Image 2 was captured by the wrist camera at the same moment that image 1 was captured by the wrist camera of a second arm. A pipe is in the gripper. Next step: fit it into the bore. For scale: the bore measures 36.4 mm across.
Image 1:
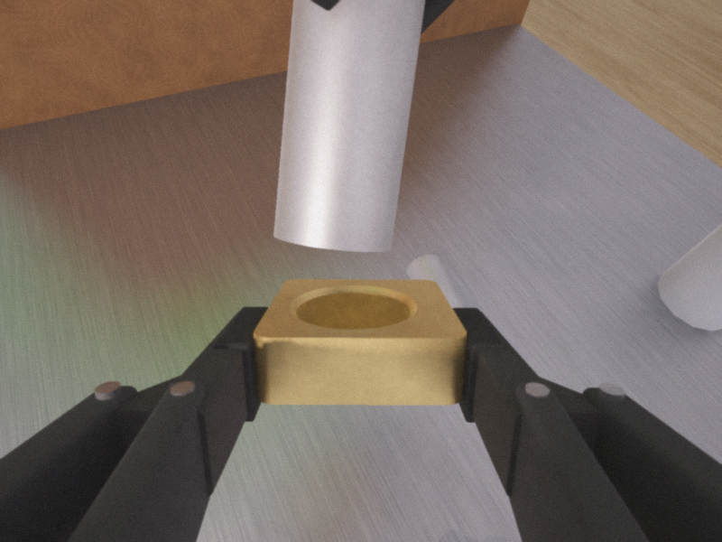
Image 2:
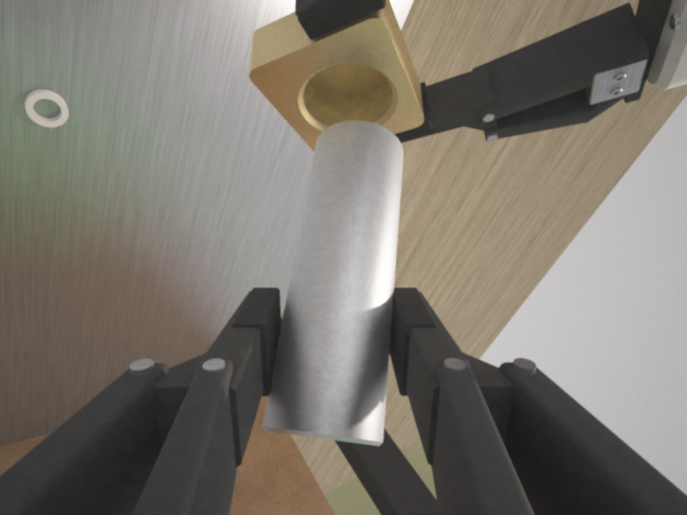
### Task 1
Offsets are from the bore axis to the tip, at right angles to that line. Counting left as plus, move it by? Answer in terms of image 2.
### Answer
4 mm
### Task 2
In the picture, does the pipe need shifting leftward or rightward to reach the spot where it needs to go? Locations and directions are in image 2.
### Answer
It needs shifting leftward.
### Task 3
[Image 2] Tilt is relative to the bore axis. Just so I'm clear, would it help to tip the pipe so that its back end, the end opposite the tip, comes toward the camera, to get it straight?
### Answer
No
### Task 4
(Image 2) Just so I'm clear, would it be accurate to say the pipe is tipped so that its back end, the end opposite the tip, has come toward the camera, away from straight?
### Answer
Yes
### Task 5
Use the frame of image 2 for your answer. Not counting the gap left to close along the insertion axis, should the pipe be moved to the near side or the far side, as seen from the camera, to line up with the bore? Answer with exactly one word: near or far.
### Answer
near
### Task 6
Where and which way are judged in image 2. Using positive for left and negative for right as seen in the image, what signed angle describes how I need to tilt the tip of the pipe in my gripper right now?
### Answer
7°
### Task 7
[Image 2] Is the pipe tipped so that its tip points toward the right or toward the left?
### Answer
Its tip points toward the right.
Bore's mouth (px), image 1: (353, 304)
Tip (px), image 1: (333, 241)
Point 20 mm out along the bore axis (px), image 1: (353, 242)
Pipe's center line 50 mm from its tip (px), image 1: (352, 64)
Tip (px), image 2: (359, 153)
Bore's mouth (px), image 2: (348, 103)
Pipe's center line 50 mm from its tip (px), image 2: (344, 266)
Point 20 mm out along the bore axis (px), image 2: (348, 144)
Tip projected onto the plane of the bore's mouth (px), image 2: (357, 111)
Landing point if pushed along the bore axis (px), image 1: (334, 306)
